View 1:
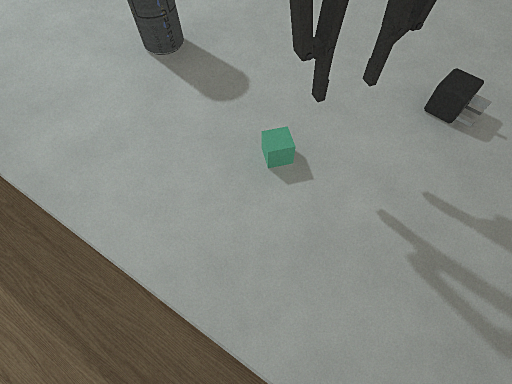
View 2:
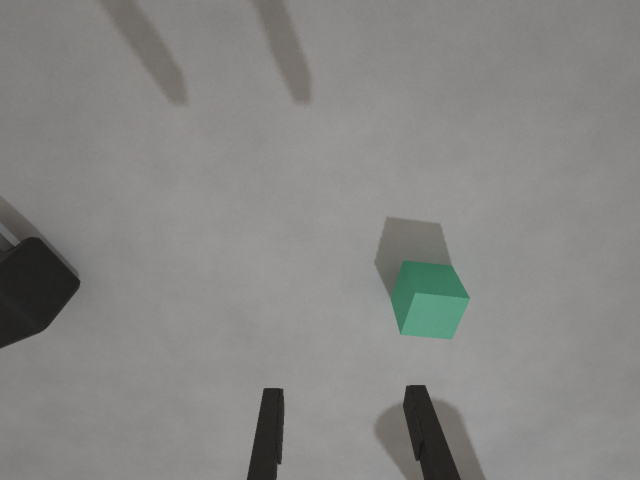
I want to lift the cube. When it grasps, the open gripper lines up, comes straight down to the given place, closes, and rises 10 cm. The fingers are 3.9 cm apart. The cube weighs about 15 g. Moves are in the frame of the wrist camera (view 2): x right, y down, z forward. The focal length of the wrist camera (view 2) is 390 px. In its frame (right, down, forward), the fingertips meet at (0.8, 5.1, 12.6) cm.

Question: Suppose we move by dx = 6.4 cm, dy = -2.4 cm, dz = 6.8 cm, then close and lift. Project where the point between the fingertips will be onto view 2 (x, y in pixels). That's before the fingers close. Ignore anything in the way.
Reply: (465, 293)

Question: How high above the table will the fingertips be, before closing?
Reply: 1.1 cm

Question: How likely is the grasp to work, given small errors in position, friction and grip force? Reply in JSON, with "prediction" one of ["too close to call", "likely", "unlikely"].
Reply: {"prediction": "unlikely"}

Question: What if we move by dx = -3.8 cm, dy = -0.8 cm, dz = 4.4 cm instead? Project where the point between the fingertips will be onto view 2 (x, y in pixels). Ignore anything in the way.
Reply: (250, 337)

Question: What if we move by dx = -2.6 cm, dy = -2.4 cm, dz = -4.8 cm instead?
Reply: (228, 373)
